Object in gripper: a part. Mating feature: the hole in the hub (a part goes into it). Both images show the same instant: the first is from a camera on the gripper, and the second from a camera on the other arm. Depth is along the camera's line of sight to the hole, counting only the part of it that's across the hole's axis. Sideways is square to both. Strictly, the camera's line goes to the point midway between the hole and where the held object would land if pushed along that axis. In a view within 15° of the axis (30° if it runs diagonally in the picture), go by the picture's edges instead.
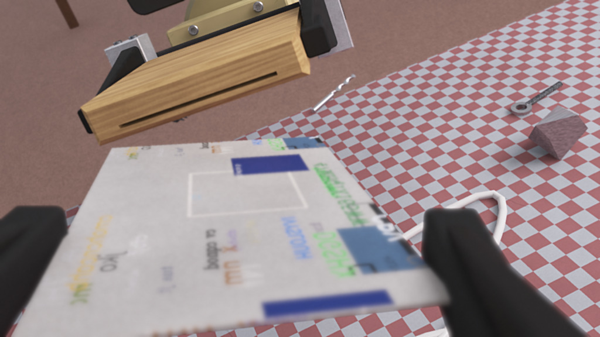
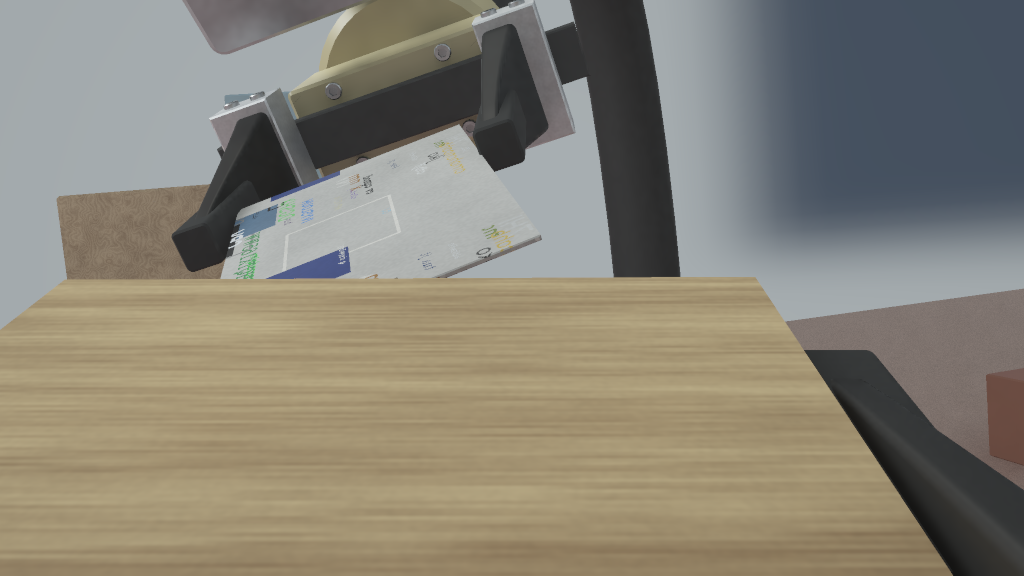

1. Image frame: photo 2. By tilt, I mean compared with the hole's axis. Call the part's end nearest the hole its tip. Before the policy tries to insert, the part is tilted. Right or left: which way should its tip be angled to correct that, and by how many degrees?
Left, 11 degrees
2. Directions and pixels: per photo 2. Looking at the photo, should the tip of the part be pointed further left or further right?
It should be pointed further left.
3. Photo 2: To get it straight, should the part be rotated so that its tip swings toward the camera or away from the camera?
Away from the camera
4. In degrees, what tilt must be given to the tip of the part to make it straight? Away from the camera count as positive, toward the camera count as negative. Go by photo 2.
+4°
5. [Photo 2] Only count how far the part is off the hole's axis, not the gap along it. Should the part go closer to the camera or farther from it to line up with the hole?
Closer
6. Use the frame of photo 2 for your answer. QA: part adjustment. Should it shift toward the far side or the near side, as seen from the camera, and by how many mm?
Near side, 9.8 mm
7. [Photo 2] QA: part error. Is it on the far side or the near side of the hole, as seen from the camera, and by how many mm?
Far side, 9.8 mm
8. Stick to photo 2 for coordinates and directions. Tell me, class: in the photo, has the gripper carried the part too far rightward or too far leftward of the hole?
It has carried it too far leftward.
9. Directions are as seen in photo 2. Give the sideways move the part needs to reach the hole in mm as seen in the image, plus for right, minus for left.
+6.9 mm
